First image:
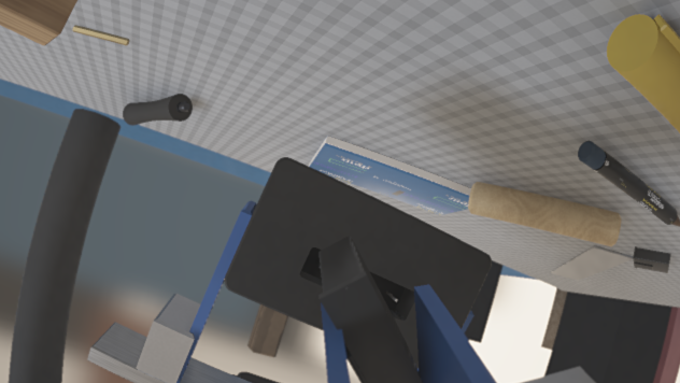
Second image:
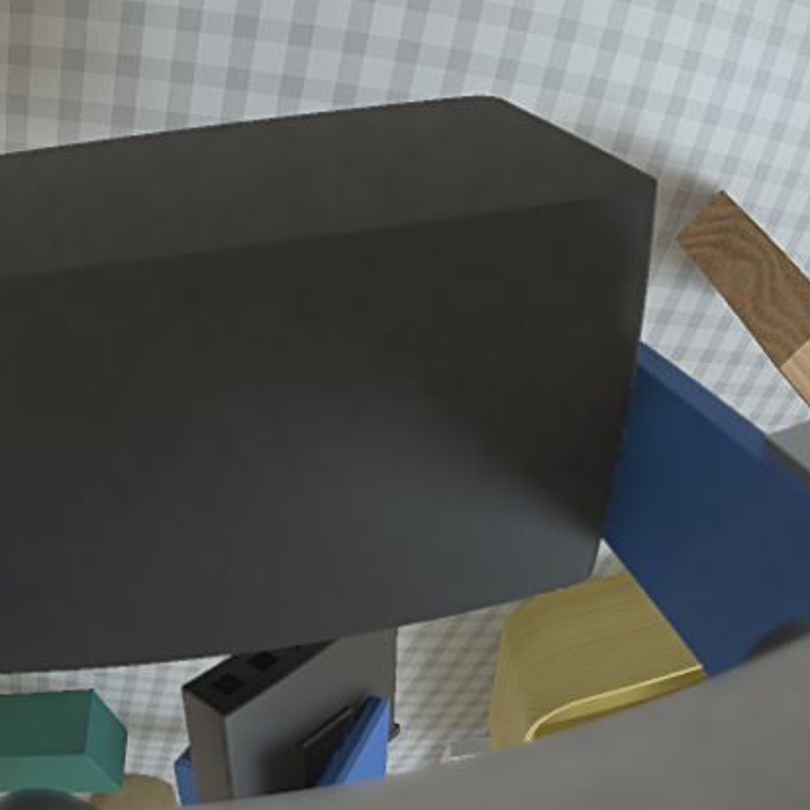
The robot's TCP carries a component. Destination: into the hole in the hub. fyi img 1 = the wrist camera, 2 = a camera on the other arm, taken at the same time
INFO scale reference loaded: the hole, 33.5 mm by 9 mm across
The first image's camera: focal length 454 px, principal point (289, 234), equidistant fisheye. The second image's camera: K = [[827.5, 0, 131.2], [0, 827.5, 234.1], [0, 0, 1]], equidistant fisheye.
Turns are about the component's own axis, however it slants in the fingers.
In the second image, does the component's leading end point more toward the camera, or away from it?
Toward
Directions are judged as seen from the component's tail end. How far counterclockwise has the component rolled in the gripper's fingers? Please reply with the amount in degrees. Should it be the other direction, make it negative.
20.0
